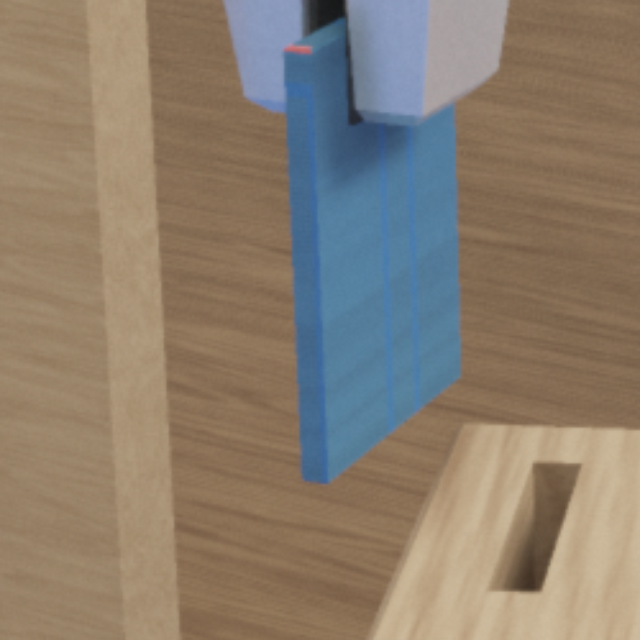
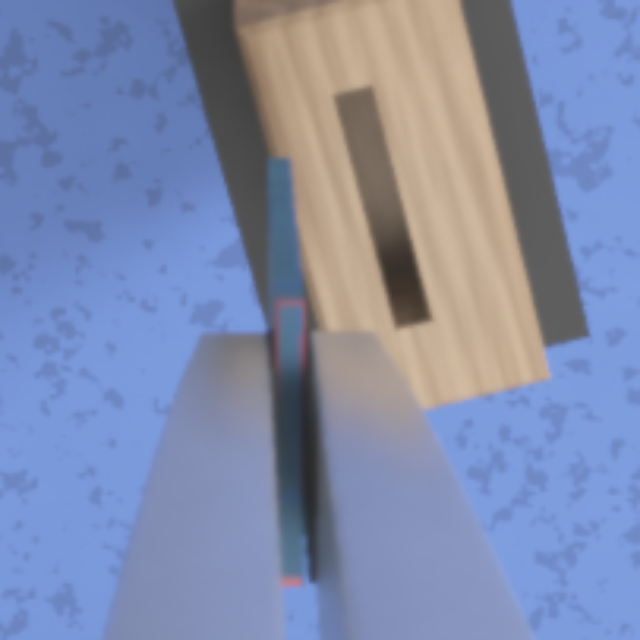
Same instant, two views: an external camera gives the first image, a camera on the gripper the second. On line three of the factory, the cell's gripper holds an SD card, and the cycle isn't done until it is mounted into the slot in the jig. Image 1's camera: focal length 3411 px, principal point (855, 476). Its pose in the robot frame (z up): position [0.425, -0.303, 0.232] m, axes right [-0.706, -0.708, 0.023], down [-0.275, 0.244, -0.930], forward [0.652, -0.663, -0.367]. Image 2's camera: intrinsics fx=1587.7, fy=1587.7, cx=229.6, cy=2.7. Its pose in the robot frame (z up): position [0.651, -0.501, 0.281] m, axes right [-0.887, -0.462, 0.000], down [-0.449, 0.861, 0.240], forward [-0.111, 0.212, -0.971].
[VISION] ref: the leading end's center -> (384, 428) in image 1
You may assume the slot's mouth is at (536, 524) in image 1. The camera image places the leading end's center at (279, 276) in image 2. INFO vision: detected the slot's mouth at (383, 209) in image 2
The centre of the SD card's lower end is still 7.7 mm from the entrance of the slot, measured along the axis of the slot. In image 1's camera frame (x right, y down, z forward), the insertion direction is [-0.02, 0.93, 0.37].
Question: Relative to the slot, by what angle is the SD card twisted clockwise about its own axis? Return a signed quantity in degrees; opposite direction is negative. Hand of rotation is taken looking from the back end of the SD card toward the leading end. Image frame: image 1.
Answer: 15

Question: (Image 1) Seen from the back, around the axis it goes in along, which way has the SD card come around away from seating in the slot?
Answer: Clockwise

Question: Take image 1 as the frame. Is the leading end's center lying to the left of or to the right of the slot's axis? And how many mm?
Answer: Left, 11.2 mm

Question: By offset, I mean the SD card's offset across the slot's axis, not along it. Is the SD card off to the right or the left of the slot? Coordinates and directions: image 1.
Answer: It's off to the left.
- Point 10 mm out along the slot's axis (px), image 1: (535, 400)
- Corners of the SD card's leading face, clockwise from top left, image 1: (301, 481), (436, 375), (461, 378), (328, 485)
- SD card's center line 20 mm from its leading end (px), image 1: (376, 171)
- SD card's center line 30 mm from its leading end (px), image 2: (289, 434)
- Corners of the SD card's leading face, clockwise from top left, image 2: (267, 157), (290, 157), (290, 391), (268, 391)
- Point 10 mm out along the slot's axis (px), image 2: (393, 249)
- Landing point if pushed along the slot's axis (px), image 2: (276, 245)
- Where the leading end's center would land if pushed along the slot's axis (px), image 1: (387, 523)
